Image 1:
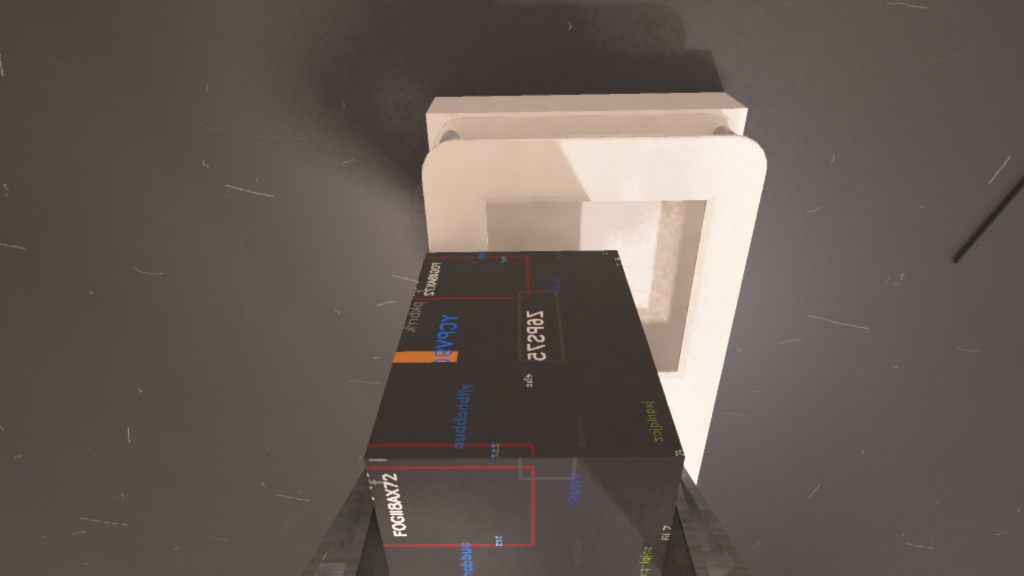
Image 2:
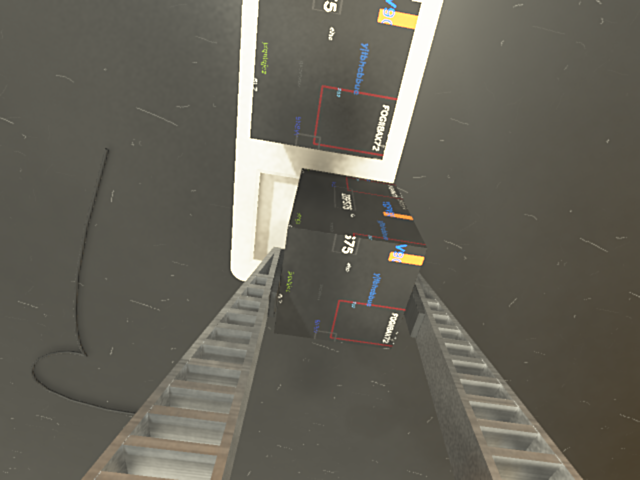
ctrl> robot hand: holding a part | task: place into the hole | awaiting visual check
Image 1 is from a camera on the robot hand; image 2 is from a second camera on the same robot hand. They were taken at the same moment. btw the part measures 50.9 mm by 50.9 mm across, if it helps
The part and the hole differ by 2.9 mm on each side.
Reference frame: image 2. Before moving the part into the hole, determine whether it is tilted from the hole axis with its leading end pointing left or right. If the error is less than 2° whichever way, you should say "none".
none
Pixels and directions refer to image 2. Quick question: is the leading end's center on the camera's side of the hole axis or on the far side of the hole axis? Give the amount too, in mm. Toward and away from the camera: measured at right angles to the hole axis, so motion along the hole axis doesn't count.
7.6 mm to the camera's side
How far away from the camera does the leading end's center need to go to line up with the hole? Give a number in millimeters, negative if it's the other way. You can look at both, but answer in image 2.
+7.6
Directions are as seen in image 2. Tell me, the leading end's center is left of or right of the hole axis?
right
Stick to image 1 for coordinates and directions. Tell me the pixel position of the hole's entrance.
(590, 296)
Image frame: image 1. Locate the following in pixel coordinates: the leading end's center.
(522, 329)
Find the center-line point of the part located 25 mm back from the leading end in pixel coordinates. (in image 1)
(523, 386)
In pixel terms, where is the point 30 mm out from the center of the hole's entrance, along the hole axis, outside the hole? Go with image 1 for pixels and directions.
(604, 364)
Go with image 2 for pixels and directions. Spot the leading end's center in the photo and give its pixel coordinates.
(339, 218)
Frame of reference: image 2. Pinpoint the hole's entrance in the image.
(304, 227)
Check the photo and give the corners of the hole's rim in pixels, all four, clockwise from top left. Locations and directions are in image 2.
(259, 172), (362, 189), (342, 273), (252, 260)
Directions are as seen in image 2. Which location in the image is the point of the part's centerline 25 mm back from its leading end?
(341, 238)
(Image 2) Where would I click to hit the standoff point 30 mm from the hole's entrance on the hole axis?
(300, 253)
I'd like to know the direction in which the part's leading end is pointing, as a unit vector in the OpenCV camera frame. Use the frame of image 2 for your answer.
[0.03, -0.48, 0.88]
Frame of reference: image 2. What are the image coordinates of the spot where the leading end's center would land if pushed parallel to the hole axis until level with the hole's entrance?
(339, 217)
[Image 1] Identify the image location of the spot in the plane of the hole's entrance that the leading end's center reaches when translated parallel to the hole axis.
(522, 326)
